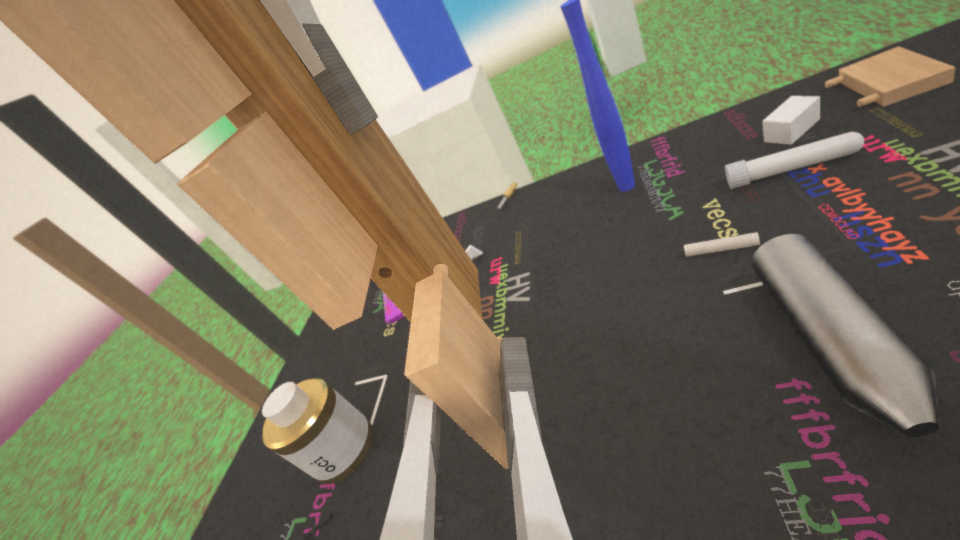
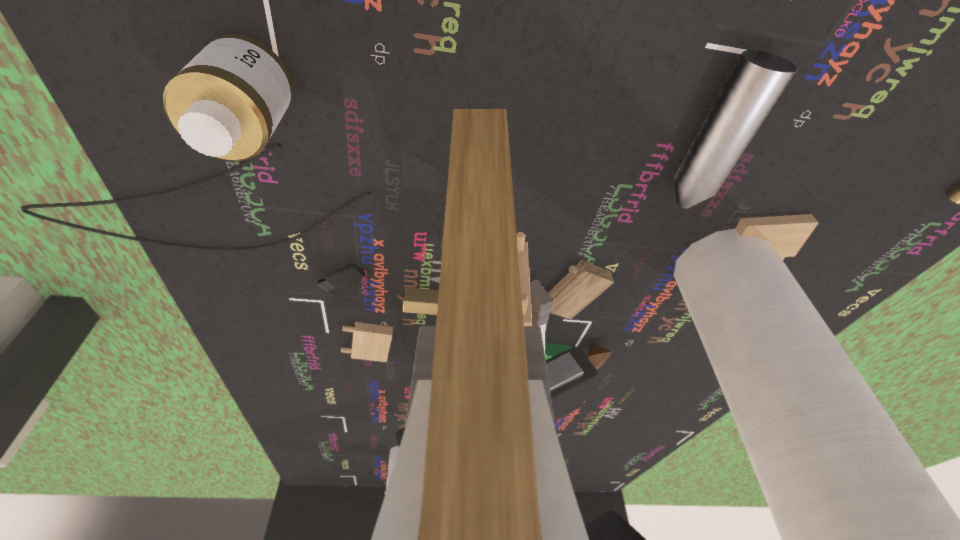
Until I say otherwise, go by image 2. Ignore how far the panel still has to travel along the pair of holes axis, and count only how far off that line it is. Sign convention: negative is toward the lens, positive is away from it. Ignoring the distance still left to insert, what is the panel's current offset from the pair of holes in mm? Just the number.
2.8
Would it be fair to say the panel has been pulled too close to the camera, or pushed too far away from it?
pushed
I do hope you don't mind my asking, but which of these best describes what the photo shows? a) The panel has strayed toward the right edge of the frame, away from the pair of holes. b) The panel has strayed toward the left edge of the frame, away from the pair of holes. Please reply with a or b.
a
